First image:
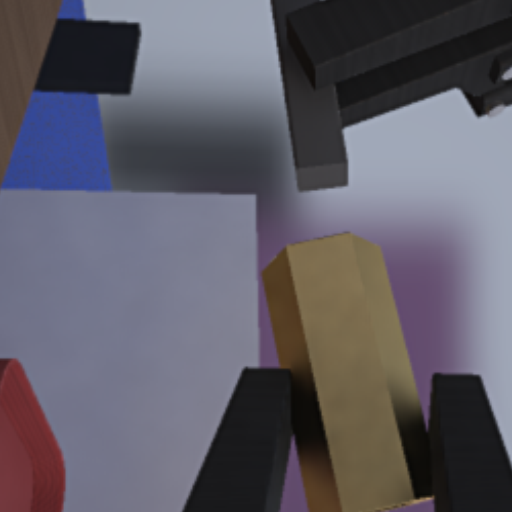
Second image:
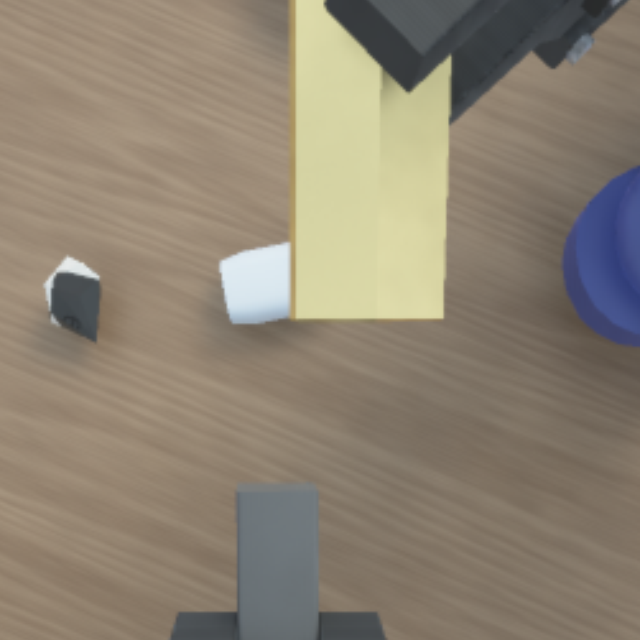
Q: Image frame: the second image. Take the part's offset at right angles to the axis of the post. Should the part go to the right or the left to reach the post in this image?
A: The left
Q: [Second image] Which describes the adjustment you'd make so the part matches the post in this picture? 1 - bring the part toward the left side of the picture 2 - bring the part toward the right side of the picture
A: 1
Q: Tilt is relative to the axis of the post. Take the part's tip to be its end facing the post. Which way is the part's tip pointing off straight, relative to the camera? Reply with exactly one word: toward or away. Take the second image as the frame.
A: away
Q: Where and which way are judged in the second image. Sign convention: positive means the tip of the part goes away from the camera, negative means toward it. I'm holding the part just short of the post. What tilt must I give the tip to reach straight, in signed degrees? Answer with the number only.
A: -4
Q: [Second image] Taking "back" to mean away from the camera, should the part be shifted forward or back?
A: forward
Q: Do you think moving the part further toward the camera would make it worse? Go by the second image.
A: No
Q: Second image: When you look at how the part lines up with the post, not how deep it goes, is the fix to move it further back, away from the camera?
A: No
